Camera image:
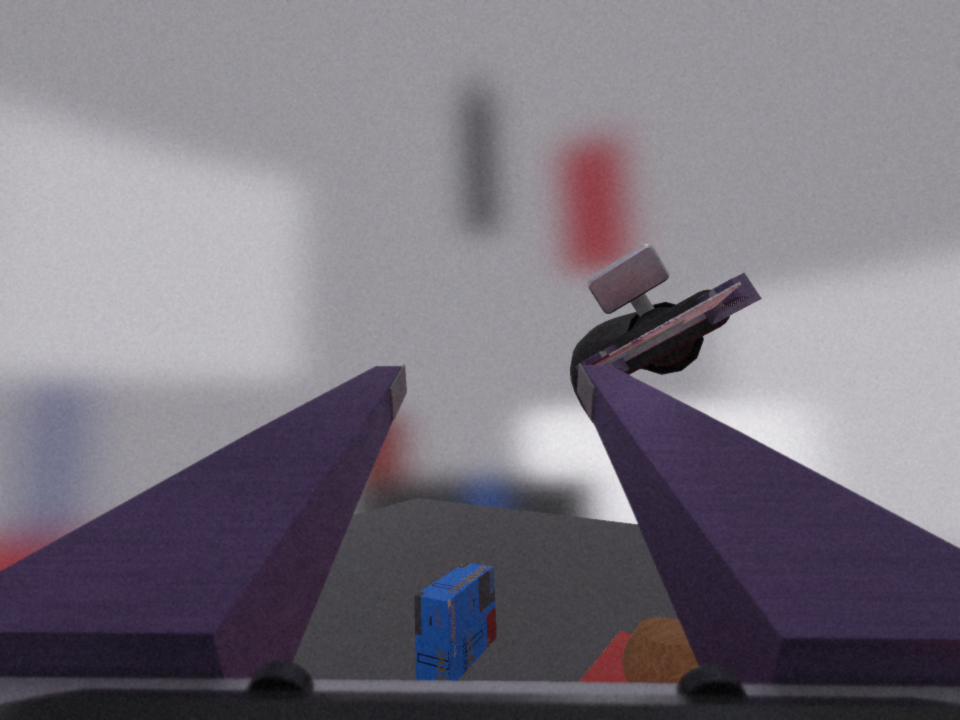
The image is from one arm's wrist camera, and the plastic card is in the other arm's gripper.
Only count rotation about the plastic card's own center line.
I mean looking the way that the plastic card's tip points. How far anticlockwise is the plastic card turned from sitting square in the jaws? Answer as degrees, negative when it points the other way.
0
